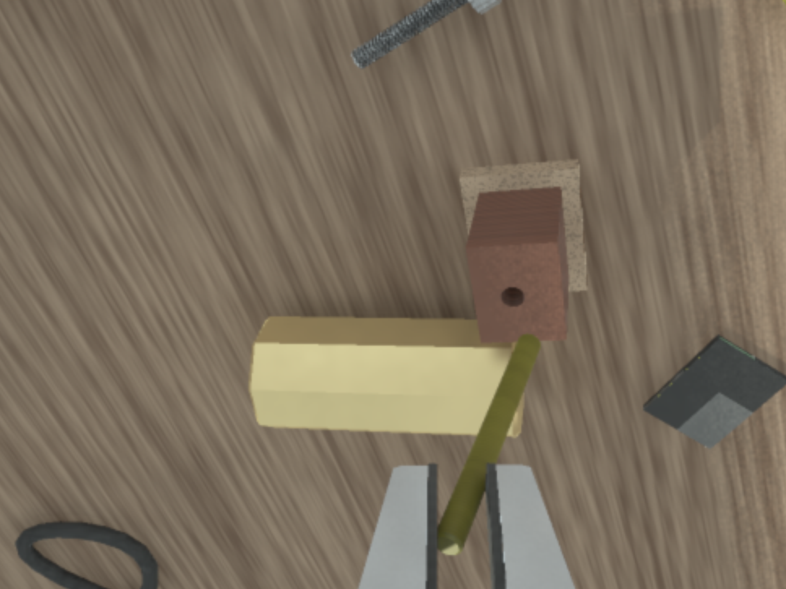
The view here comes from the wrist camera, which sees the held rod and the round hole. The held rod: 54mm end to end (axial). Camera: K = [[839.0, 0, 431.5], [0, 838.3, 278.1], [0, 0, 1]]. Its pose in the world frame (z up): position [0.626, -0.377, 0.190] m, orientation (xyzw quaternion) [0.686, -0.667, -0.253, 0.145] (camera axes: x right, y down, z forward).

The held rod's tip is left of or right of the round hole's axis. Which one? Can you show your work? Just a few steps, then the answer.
Leading end at (529, 342), round hole at (512, 297)
Gap along the axis ≈ 19.5 mm
Pushed straight in, it lands at (534, 289)
Its miss has a component of 21.1 px right
Scale that way ≈ 4.49 px/mm
Offset = 21.1 / 4.49 = 4.7 mm
Answer: Right
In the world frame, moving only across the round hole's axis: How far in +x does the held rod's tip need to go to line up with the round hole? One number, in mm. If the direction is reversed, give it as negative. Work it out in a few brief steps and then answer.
Move right ≈ -4.7 mm, along [-0.05, -1.00, 0.00]
Move away from the camera ≈ 2.6 mm, along [-1.00, 0.05, 0.00]
x: -4.7 × -0.05 + 2.6 × -1.0 = -2.4 mm
Answer: -2.4
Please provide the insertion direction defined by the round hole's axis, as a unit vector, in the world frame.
[0.00, 0.00, -1.00]
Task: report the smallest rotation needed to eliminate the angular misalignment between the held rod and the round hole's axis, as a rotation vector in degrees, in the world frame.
[10, 0, 0]
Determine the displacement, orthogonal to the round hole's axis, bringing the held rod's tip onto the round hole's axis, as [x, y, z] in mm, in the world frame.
[-2.4, 4.8, 0.0]
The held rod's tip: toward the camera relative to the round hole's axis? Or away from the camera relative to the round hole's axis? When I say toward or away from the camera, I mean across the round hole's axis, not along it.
Toward
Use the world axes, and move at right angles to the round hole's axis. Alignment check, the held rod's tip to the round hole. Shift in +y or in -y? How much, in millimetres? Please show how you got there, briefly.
Move right ≈ -4.7 mm, along [-0.05, -1.00, 0.00]
Move away from the camera ≈ 2.6 mm, along [-1.00, 0.05, 0.00]
y: -4.7 × -1.0 + 2.6 × 0.05 = 4.8 mm
Answer: +y, 4.8 mm
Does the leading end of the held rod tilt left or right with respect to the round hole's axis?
Right
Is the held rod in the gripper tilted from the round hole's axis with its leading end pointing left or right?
Right
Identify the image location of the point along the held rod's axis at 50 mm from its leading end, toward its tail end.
(455, 525)
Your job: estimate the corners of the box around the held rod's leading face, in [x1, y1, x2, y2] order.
[520, 334, 538, 349]
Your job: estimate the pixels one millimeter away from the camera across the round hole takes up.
3.7
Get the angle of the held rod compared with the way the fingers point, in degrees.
19°
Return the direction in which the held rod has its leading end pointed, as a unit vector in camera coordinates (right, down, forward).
[0.33, -0.51, 0.79]
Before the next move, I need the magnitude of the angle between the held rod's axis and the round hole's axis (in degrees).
10°
